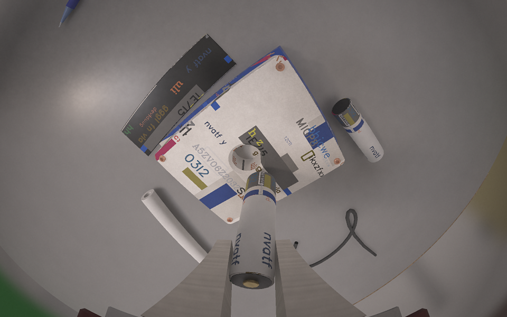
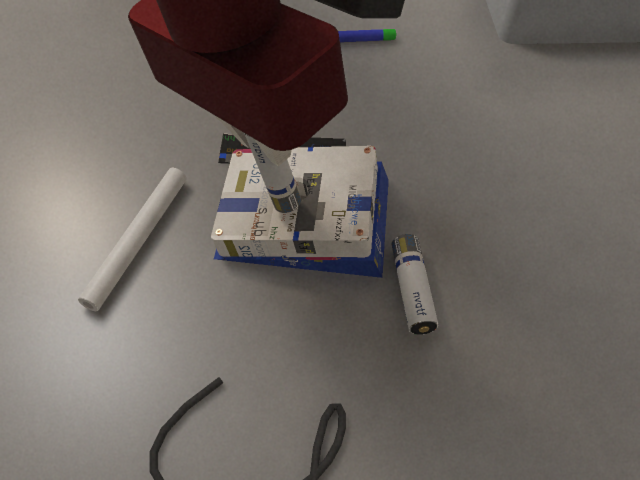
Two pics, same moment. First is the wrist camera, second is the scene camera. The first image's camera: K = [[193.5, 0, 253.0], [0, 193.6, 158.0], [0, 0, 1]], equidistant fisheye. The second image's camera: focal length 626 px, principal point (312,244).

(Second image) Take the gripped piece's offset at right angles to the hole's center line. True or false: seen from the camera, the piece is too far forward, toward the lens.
True
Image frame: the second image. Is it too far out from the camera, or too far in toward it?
Too far in toward the camera, 14.8 mm.
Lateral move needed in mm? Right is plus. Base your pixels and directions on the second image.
6.1 mm
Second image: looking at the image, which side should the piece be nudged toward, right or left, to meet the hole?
right
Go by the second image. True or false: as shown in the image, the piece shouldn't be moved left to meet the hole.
True
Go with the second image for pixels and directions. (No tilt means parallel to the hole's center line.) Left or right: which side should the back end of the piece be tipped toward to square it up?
Right
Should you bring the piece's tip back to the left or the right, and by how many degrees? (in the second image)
The left, 3°
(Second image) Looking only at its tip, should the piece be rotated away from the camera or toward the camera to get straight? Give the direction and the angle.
Away from the camera, 4°
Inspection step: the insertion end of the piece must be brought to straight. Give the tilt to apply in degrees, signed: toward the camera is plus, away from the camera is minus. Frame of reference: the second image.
-4°
